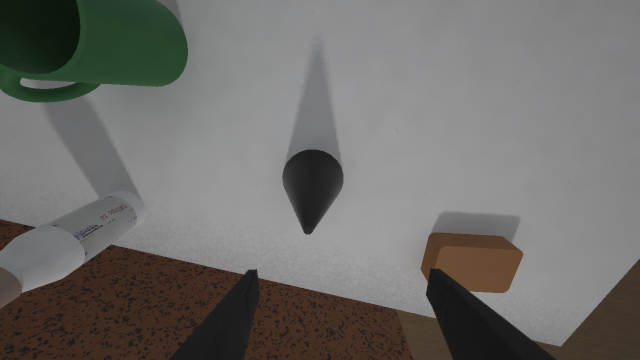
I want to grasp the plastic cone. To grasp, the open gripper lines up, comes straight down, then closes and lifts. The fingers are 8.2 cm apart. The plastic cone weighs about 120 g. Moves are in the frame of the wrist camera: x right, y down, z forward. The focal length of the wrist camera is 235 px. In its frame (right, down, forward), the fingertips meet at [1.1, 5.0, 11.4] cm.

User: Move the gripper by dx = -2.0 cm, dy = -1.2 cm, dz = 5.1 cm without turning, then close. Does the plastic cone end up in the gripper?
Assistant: Yes

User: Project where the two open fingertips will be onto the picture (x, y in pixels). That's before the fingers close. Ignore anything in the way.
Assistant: [248, 234] and [365, 233]

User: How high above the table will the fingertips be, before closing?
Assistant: 9.9 cm

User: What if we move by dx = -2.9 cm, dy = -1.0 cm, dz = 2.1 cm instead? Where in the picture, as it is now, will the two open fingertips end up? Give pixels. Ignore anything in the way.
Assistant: [218, 250] and [361, 249]

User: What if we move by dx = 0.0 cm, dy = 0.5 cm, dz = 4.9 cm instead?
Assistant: [277, 258] and [395, 257]
